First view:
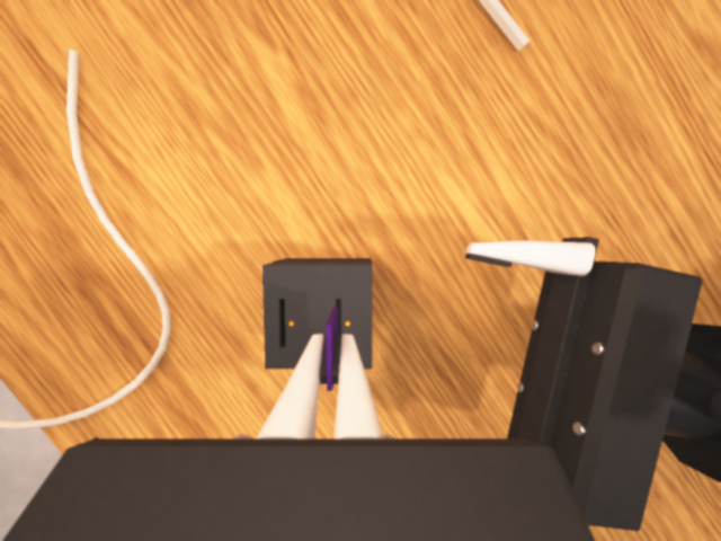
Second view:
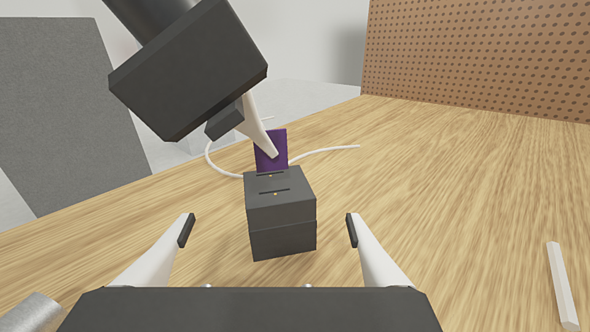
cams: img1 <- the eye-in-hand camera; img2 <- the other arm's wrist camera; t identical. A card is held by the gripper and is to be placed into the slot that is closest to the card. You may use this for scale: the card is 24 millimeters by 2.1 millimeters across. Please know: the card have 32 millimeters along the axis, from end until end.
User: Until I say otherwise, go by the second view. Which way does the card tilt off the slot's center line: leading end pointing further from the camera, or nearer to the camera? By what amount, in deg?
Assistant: 0°

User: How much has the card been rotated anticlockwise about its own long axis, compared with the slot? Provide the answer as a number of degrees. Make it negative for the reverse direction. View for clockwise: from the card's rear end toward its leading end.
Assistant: 0
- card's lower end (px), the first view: [335, 333]
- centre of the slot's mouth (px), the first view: [338, 323]
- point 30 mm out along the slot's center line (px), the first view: [334, 341]
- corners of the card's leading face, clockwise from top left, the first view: [333, 307], [337, 307], [338, 359], [333, 359]
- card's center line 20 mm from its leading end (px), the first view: [331, 347]
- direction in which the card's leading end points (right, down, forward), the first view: [0.00, -0.09, 1.00]
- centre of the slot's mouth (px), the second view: [274, 191]
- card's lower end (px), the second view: [272, 170]
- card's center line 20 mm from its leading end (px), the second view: [270, 146]
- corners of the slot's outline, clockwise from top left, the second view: [258, 192], [289, 187], [290, 189], [259, 194]
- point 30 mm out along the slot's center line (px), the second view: [271, 157]
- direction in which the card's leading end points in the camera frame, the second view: [0.04, 0.87, 0.49]
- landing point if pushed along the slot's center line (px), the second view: [274, 191]
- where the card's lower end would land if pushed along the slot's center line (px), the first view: [338, 323]

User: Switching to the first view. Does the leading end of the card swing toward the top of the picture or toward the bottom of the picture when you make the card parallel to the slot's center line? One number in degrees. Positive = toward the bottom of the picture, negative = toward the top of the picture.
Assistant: 0
